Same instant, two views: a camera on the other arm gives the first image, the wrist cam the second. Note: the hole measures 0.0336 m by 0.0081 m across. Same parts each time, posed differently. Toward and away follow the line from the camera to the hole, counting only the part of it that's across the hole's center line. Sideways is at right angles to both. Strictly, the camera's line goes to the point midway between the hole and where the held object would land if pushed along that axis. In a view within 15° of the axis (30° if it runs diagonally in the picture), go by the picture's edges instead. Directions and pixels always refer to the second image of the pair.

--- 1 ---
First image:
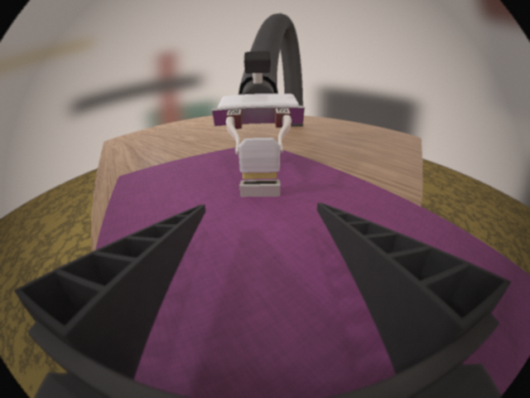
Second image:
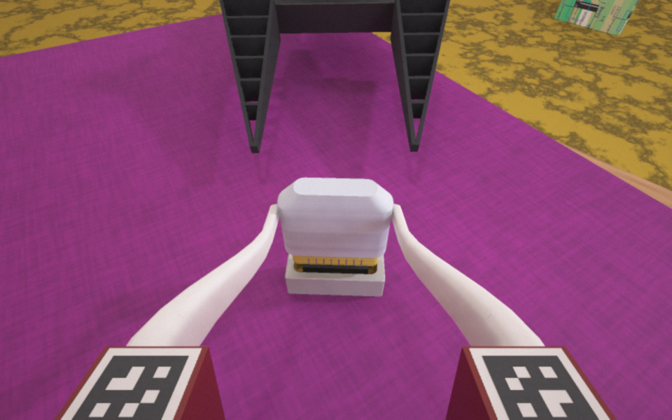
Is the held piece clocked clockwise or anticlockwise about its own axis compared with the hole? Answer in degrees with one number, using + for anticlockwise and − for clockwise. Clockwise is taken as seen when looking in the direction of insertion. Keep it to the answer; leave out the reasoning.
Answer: 0

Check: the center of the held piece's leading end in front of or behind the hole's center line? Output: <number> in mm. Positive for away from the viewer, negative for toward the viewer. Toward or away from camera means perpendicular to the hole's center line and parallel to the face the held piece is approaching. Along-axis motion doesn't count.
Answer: 0.0

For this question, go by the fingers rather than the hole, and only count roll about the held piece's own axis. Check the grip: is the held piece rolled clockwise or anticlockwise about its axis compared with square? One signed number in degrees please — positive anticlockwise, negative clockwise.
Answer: -2

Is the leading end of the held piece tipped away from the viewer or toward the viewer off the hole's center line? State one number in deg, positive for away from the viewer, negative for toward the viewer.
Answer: 0

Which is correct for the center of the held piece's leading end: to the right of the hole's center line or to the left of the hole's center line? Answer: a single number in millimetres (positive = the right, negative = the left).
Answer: 0.0

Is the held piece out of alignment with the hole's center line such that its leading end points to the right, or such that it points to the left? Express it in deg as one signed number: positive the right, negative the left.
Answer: 0

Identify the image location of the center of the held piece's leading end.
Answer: [335, 256]

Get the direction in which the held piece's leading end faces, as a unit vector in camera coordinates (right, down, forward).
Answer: [0.00, 0.68, 0.73]

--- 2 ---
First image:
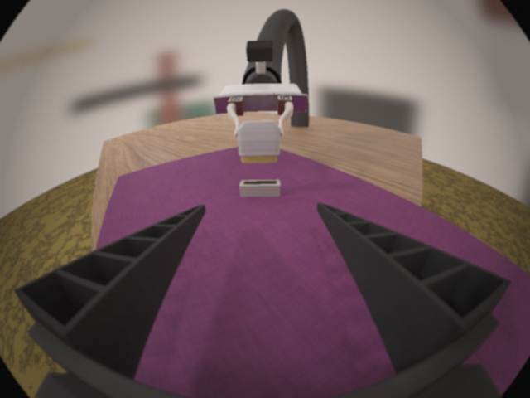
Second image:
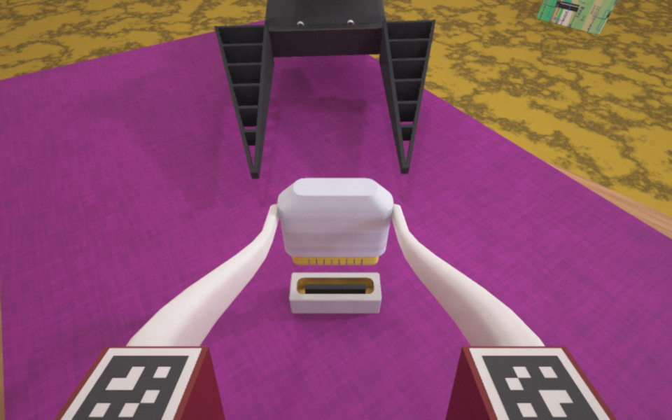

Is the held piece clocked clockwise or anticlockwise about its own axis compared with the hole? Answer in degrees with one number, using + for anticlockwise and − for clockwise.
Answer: 0

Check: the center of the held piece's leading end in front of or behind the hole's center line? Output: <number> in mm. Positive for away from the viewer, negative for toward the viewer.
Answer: 0.0

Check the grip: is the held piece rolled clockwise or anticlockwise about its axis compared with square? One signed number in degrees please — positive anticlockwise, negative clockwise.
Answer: 0

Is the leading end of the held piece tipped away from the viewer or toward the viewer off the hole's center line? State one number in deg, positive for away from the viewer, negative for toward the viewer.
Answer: 0

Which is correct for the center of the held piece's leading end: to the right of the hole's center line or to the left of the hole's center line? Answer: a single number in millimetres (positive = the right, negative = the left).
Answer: 0.0

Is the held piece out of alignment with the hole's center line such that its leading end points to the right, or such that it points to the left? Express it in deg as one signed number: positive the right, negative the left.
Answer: 0

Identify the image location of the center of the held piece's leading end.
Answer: [335, 256]

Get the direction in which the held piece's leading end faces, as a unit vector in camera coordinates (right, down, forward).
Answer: [0.00, 0.68, 0.73]

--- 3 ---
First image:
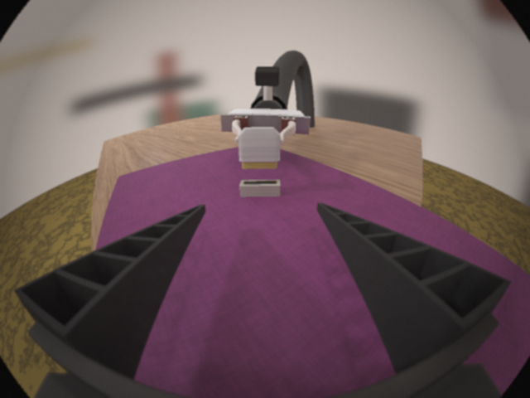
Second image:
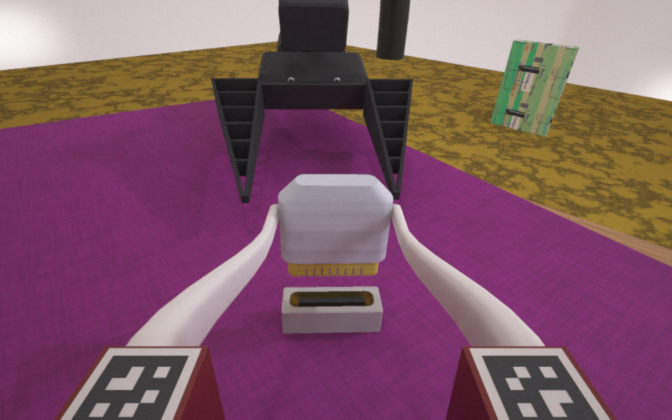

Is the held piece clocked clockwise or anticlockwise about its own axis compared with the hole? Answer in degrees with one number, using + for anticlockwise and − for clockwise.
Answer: 0

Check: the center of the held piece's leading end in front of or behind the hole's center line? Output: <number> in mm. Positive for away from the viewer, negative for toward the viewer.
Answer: 0.0

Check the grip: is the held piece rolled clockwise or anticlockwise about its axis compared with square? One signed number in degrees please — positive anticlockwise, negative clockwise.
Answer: 3

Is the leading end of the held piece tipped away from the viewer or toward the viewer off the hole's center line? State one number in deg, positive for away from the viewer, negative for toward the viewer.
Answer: 0

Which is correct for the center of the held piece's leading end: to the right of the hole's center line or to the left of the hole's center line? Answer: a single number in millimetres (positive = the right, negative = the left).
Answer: -0.1

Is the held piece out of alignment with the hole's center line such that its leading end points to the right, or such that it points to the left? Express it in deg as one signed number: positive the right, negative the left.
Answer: 0

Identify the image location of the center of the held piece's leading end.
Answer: [333, 269]

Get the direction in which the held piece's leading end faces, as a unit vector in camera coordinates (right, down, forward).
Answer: [-0.03, 0.85, 0.53]

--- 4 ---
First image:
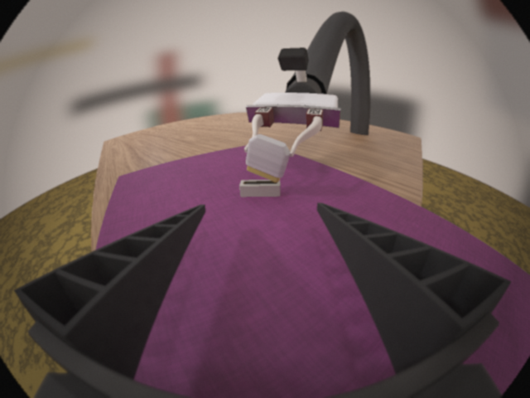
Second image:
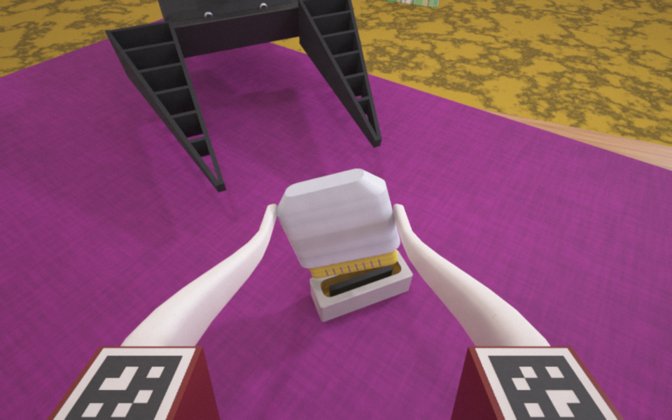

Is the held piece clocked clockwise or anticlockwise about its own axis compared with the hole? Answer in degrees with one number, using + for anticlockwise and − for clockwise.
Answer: -22

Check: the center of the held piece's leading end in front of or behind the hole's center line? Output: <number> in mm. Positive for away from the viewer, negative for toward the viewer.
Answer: -0.7

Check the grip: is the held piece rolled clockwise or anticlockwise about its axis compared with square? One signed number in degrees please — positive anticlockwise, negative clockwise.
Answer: -2

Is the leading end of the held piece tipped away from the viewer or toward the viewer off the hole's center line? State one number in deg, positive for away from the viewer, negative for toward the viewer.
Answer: -10

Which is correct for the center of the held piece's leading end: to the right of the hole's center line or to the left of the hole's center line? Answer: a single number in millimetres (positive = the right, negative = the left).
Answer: -3.2

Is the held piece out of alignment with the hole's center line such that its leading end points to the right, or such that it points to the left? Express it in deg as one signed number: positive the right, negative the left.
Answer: 18

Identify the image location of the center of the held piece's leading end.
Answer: [354, 264]

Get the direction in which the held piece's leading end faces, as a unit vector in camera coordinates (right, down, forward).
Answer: [0.29, 0.78, 0.55]

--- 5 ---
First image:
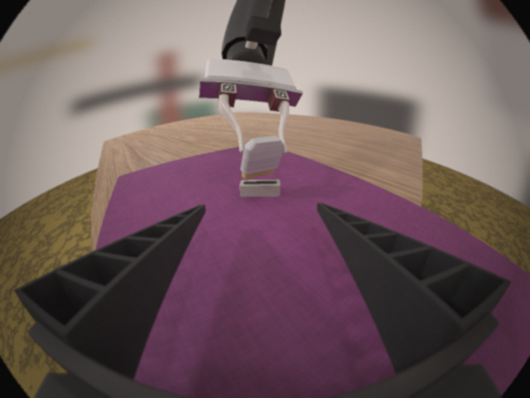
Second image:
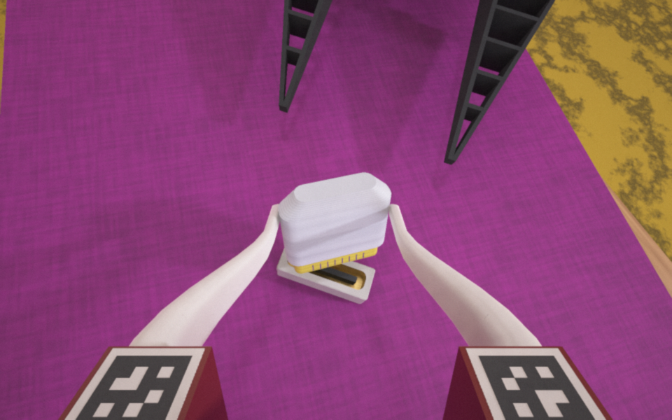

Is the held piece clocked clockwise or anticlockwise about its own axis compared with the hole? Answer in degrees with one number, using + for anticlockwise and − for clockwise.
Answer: 33

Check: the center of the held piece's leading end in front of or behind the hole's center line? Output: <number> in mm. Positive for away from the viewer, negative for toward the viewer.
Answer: 3.1

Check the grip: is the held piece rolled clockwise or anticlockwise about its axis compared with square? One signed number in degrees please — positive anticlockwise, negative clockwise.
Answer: 17

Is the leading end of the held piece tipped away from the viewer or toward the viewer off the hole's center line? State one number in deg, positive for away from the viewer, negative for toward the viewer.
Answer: -15

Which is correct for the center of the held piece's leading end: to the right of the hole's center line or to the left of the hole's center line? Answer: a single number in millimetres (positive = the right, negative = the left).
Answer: 0.8

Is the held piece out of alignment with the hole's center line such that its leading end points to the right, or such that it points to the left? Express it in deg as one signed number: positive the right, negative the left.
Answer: 16

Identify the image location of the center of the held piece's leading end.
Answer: [335, 256]

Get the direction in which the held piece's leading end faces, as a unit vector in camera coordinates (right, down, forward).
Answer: [0.00, 0.68, 0.73]
